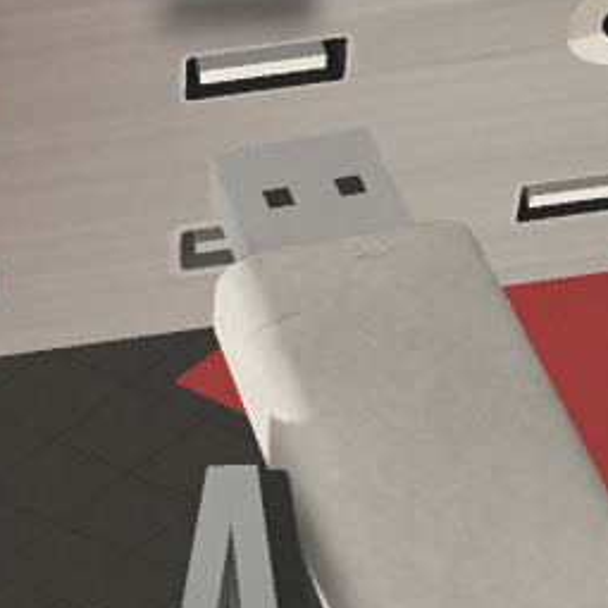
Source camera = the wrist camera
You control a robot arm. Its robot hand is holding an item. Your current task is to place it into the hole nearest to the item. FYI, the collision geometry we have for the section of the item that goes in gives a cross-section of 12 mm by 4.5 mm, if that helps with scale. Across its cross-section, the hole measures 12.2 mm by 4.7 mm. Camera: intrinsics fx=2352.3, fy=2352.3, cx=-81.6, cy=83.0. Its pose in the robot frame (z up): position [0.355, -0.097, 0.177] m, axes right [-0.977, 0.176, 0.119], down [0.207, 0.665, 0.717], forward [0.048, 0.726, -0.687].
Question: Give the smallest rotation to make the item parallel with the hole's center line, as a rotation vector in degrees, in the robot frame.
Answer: [-3, 5, 0]

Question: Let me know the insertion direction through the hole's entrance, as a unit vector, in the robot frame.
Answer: [0.00, 0.00, -1.00]

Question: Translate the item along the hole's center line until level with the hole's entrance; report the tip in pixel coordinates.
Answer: x=264, y=83

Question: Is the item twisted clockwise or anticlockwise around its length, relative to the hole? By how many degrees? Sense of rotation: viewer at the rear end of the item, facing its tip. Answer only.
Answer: Clockwise, 2.4°

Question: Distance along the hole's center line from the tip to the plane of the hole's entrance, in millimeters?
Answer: 7.8 mm

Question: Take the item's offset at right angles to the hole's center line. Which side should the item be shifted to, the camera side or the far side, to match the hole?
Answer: The camera side, 1.6 mm.

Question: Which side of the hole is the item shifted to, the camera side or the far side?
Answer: The far side, 1.6 mm.

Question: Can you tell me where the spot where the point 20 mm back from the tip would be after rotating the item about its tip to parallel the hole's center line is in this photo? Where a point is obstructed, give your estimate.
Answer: x=354, y=379

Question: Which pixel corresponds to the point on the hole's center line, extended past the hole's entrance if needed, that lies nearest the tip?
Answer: x=289, y=144

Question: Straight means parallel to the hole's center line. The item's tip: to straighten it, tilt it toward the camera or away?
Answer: Toward, by 2.7°.

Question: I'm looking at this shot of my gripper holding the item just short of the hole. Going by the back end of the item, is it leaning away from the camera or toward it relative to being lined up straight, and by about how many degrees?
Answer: Toward the camera, 2.7°

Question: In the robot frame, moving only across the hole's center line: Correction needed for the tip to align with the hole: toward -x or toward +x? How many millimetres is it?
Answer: -x, 0.2 mm

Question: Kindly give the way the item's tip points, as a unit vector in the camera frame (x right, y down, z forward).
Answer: [-0.20, -0.65, 0.73]

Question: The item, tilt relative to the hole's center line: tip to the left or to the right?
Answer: Left

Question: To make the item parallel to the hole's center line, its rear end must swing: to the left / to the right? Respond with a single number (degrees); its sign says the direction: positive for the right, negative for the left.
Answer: -5.6

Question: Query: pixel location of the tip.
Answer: x=287, y=159

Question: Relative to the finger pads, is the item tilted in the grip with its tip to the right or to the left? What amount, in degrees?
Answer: Left, 13.2°

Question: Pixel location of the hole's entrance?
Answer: x=265, y=68

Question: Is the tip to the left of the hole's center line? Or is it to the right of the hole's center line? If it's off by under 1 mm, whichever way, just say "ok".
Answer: ok

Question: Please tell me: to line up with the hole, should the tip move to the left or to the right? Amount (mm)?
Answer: Right, 0.5 mm

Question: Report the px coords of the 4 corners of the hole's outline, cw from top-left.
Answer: x=185, y=57, x=348, y=35, x=344, y=79, x=185, y=101

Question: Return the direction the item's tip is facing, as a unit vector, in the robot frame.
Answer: [0.09, 0.06, -0.99]

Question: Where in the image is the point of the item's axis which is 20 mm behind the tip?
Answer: x=379, y=362
